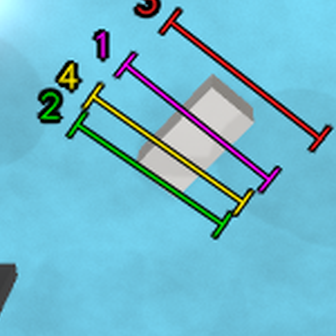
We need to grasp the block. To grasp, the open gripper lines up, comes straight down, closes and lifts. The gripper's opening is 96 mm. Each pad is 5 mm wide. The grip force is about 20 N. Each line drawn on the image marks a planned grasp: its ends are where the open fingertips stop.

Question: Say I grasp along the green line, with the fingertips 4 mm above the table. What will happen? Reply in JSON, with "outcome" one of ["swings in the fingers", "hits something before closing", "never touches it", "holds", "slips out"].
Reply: {"outcome": "never touches it"}
